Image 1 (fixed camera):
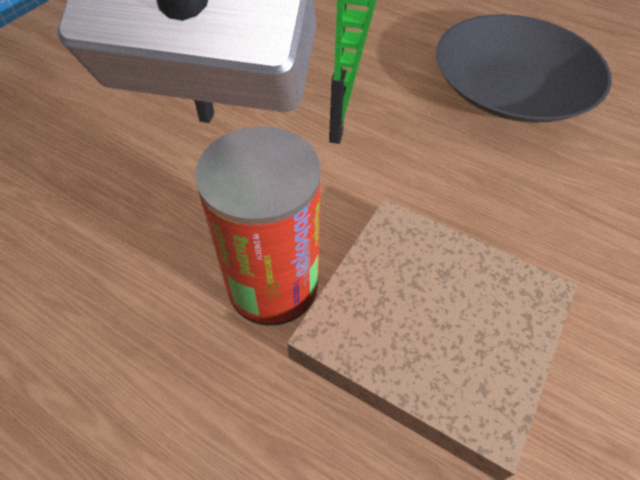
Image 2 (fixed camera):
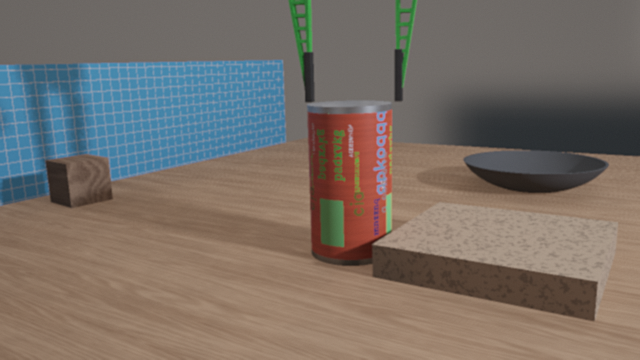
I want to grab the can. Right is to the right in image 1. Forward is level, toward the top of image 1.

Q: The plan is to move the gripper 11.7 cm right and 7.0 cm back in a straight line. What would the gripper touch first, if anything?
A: The can
